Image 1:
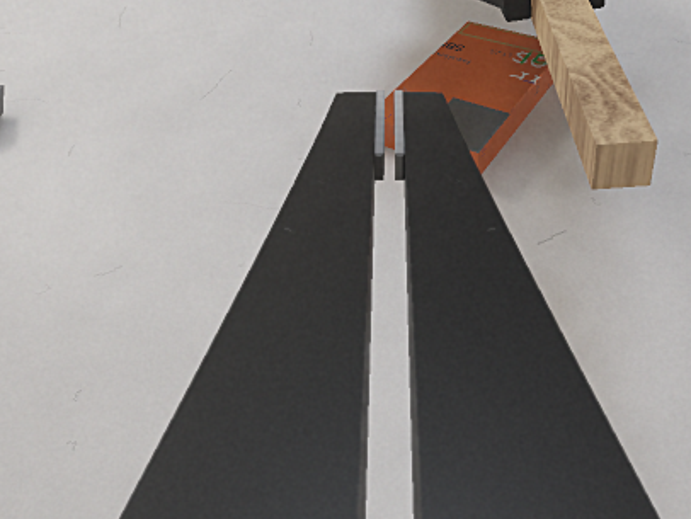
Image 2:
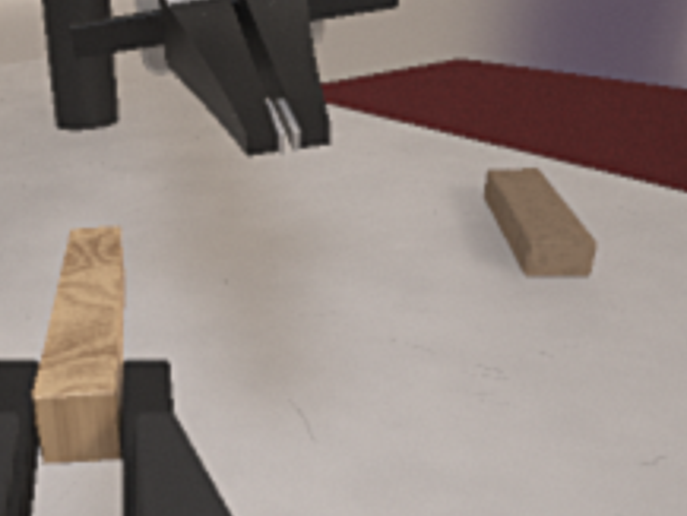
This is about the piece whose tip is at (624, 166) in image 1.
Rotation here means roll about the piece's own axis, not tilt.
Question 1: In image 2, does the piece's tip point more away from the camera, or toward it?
away
